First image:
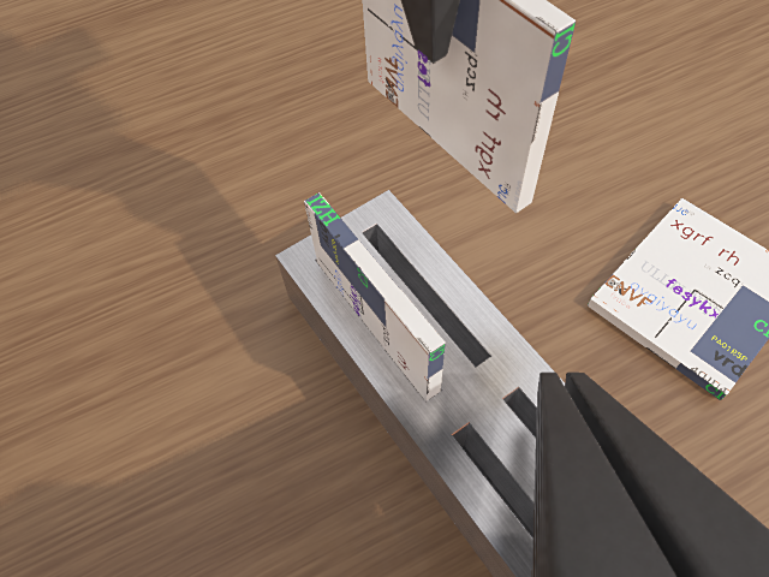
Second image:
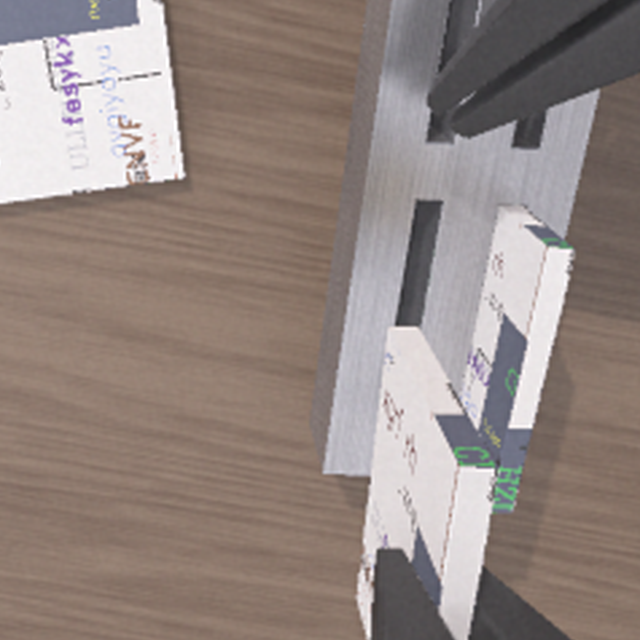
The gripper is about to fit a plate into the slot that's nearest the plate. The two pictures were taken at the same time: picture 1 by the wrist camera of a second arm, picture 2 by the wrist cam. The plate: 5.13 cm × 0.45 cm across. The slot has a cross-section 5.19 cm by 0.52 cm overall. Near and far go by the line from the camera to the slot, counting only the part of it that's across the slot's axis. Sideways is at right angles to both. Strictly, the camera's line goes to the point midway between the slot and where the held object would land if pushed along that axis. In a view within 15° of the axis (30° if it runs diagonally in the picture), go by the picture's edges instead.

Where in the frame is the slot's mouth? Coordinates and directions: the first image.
[422, 290]

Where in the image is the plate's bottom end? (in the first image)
[444, 138]

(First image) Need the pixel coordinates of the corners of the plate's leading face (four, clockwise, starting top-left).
[368, 82], [383, 73], [531, 203], [515, 213]

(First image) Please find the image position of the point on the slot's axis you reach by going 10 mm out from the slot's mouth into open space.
[423, 271]

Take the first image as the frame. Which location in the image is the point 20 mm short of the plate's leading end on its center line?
[448, 68]

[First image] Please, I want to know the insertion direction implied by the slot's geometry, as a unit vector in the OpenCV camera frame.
[0.03, 0.50, 0.86]

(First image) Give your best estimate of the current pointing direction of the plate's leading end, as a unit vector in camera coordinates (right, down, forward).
[0.03, 0.51, 0.86]

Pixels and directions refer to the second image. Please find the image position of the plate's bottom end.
[385, 470]

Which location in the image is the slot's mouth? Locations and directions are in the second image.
[407, 328]

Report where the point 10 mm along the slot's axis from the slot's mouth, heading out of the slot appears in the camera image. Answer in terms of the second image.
[418, 347]

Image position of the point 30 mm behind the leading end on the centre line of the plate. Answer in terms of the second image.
[424, 575]

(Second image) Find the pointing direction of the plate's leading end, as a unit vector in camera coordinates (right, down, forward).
[0.02, -0.44, 0.90]

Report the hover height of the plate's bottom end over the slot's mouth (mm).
44.7 mm

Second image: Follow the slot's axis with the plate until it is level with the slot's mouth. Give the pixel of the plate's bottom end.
[343, 365]

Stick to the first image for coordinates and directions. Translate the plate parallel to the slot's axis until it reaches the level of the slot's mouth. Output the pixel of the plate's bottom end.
[437, 248]

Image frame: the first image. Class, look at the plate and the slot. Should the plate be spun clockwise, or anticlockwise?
clockwise

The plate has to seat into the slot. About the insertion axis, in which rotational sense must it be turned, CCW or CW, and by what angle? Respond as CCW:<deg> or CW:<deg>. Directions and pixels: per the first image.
CW:3

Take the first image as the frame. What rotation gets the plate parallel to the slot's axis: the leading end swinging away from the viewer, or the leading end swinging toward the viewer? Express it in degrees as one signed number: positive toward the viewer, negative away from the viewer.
-1

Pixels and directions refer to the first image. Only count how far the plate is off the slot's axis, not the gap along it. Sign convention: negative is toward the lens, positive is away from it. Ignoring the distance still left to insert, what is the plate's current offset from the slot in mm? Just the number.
14.1
